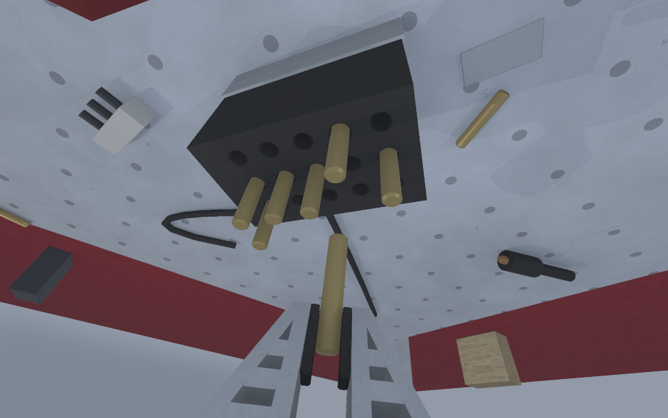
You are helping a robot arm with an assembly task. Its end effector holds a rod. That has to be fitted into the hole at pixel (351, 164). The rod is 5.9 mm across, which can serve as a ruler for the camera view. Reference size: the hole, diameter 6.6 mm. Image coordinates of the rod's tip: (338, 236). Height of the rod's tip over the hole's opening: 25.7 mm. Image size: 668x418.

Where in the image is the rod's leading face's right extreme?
(345, 237)
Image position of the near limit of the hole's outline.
(352, 156)
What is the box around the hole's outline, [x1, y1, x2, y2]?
[342, 156, 360, 171]
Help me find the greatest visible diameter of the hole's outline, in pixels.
19 px
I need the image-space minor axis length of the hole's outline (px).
15 px
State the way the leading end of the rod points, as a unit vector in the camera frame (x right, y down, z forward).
[0.10, -0.81, 0.57]
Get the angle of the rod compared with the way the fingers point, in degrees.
21.2°
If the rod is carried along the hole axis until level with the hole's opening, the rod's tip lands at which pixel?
(343, 181)
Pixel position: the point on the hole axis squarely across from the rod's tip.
(347, 220)
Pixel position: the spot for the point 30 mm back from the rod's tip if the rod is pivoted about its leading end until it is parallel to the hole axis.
(329, 339)
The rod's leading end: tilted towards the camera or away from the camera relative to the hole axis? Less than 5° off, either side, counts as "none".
towards
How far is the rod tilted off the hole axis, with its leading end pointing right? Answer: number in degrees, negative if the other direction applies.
0.7
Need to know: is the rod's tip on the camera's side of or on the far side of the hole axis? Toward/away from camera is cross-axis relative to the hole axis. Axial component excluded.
far side
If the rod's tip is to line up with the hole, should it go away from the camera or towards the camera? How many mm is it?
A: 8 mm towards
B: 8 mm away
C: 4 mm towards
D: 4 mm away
A
